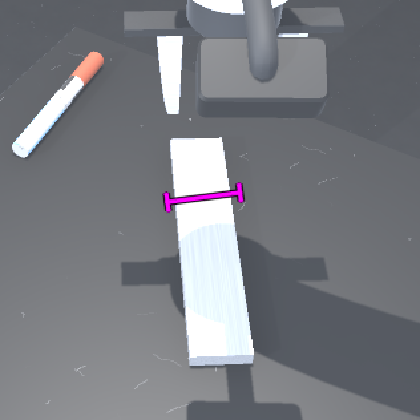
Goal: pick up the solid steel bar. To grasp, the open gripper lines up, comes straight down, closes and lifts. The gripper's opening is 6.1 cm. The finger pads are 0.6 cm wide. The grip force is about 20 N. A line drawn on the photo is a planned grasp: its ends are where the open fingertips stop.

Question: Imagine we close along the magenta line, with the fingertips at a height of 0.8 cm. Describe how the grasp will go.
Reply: It swings in the fingers, since they grip too far from its center of mass.
